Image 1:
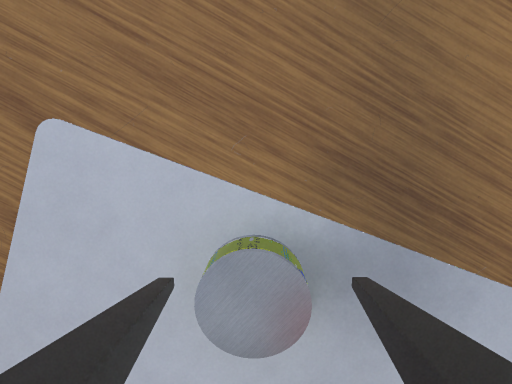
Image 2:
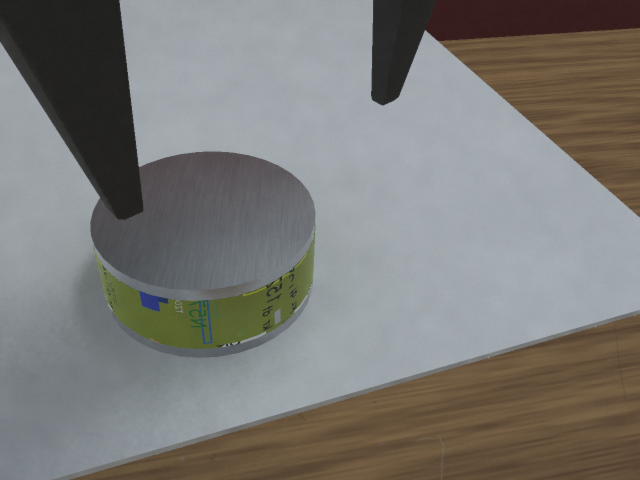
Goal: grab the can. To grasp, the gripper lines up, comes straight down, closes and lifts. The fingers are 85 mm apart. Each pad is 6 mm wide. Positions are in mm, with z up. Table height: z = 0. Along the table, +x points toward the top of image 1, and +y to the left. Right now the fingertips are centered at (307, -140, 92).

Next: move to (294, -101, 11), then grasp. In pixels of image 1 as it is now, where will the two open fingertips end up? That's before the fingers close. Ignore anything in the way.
(158, 244) and (266, 244)

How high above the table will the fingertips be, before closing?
11 mm

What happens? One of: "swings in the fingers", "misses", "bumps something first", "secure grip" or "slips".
bumps something first
